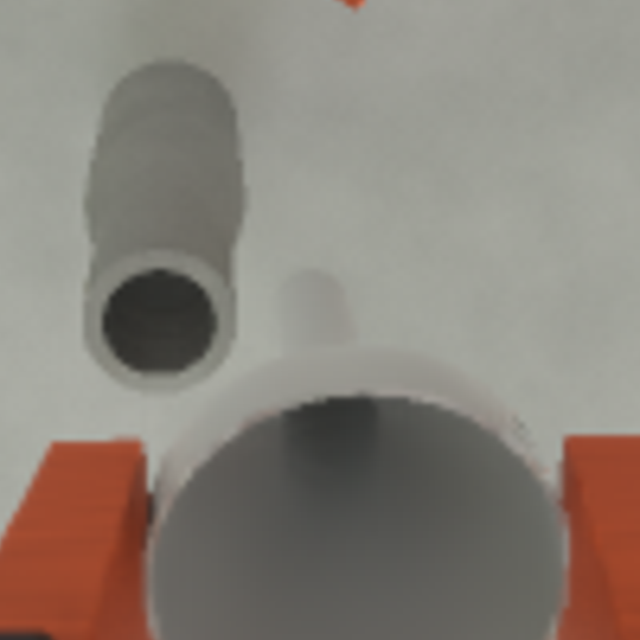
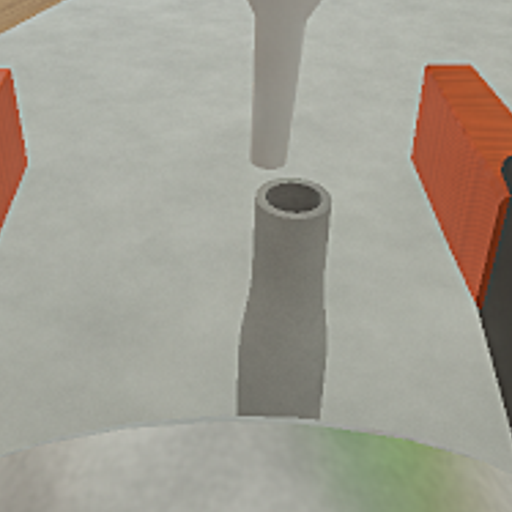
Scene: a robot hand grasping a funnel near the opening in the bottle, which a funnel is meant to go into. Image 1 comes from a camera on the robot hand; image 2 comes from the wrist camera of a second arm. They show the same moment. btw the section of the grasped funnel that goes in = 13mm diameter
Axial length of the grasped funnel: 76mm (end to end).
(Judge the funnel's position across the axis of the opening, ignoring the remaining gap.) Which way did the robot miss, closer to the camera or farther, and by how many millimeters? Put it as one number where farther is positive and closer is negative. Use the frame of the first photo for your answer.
-12.2 mm
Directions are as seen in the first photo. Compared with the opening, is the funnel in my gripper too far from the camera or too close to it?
It's too close to the camera.
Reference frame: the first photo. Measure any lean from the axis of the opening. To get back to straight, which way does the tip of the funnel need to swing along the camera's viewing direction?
Toward the camera
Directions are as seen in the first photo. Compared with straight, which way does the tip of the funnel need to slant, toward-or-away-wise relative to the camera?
Toward the camera
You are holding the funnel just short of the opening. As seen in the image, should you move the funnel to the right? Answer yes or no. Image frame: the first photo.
No
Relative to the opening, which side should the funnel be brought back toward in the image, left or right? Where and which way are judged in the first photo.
Left
